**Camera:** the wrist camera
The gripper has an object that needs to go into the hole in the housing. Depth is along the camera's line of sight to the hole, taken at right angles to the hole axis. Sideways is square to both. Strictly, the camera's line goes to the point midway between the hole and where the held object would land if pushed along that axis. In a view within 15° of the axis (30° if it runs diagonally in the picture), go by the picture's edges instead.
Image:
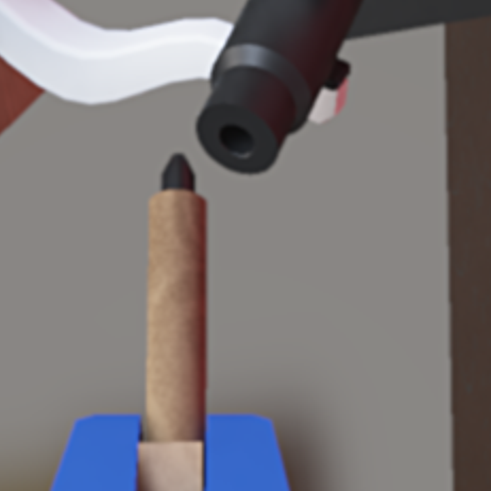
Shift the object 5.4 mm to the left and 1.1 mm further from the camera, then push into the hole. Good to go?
No. That move goes the wrong way. Swing the object's back end 25 degrees to the left and 9 degrees nearer to the camera, pivoting on its tip. Move the object 5.4 mm to the right and 1.1 mm further from the camera. Then push it straight in.
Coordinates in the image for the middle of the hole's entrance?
(236, 140)
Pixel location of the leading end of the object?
(178, 156)
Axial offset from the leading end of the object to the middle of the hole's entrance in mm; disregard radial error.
7.8 mm
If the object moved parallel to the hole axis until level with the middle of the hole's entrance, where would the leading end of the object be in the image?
(202, 112)
